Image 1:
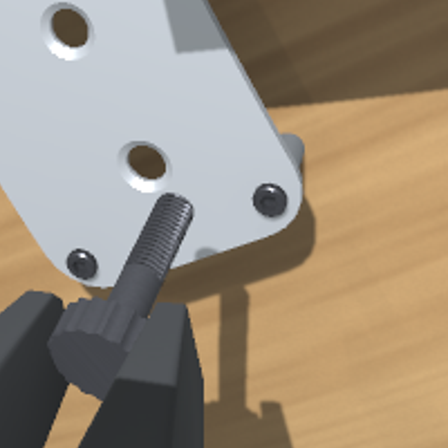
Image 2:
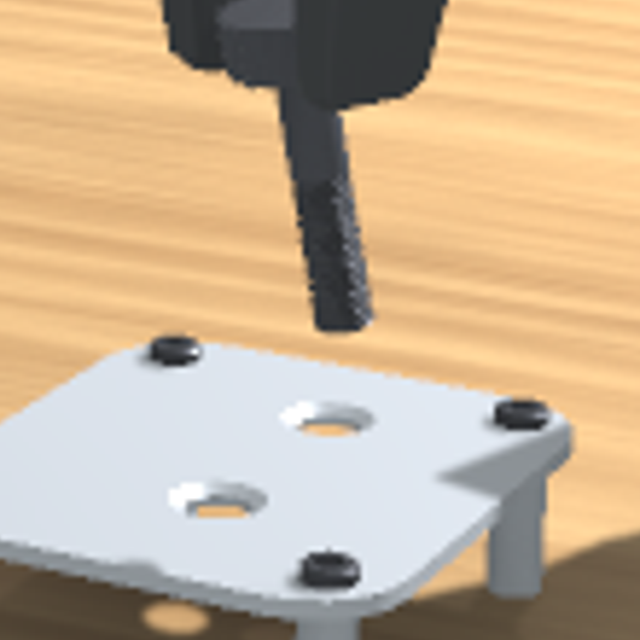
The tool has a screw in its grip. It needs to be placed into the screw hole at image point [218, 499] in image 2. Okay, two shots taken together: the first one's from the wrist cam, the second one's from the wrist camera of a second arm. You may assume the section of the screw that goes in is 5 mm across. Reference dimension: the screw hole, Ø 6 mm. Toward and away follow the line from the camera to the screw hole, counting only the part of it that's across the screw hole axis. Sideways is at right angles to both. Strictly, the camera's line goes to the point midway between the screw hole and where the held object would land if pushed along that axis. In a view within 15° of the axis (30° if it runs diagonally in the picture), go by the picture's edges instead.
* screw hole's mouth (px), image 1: (144, 166)
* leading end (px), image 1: (176, 206)
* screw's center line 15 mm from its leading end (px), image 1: (135, 290)
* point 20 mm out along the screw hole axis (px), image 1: (99, 241)
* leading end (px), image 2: (345, 323)
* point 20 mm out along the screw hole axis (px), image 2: (223, 269)
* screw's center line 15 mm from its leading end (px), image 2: (315, 149)
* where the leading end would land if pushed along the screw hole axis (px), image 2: (338, 524)
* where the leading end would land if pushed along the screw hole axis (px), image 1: (208, 143)
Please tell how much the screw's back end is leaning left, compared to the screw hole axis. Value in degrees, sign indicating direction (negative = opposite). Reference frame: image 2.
10.6
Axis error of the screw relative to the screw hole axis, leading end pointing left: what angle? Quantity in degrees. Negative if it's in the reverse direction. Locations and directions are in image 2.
-10.6
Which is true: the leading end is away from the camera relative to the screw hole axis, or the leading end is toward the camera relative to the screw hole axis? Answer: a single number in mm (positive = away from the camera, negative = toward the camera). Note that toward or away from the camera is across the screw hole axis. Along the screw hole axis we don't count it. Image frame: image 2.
-5
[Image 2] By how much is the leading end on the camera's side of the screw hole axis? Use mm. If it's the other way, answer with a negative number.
5
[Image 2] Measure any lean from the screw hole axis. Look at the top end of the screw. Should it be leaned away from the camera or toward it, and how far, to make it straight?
Away from the camera, 2.7 degrees
